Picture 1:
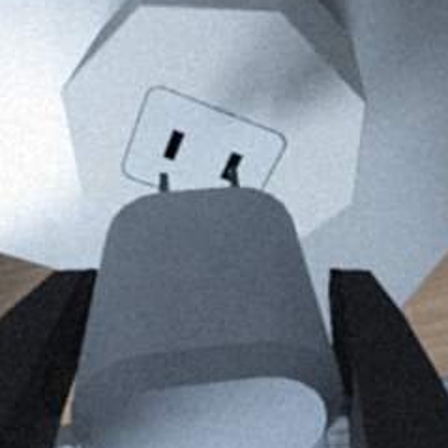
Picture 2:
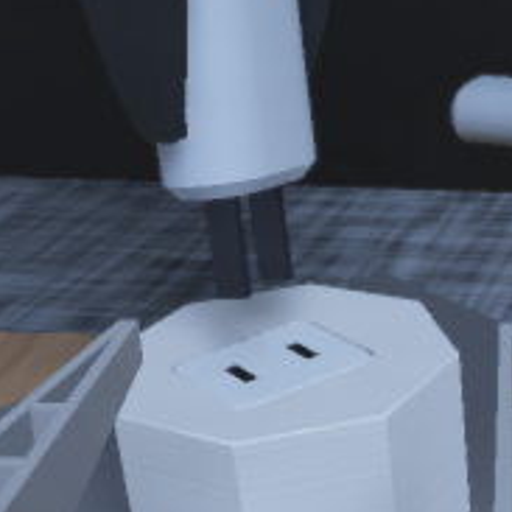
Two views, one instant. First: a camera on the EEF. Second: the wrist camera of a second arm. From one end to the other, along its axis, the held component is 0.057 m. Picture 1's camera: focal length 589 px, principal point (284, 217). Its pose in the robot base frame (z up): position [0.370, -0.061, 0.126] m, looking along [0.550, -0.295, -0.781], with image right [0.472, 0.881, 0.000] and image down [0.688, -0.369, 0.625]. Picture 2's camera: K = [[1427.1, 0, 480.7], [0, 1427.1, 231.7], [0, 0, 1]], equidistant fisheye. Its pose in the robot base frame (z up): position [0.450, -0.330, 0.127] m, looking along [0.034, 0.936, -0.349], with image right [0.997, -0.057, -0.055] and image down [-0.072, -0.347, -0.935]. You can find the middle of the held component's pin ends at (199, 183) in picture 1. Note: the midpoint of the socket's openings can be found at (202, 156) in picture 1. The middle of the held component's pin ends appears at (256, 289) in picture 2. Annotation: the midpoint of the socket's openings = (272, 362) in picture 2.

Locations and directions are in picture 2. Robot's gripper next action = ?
Swing the held component's back end 11° towards the camera, pivoting on its tip. Roll it 25° clockwise, as seen from its back end. Shift the held component 1.2 mm right and 2.1 mm towards the camera. Then slide it straight in.
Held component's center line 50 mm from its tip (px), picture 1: (209, 383)
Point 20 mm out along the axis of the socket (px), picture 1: (190, 216)
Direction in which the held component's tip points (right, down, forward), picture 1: [-0.14, -0.52, 0.84]
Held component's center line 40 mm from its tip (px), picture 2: (226, 56)
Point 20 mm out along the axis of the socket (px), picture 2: (258, 254)
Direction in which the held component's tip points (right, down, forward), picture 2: [0.10, 0.98, 0.17]
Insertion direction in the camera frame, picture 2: [0.06, 0.94, 0.35]
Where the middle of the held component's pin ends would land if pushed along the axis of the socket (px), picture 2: (264, 357)
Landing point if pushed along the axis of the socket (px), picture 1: (206, 147)
